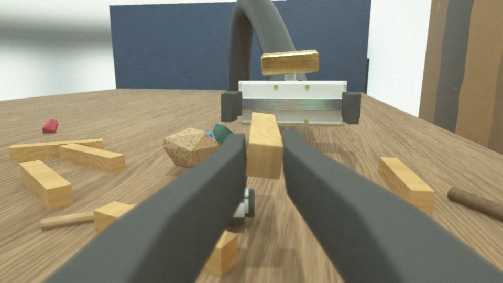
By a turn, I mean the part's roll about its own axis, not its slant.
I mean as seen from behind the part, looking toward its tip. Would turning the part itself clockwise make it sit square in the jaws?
no

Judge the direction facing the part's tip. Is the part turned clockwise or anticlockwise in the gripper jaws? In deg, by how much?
10° anticlockwise
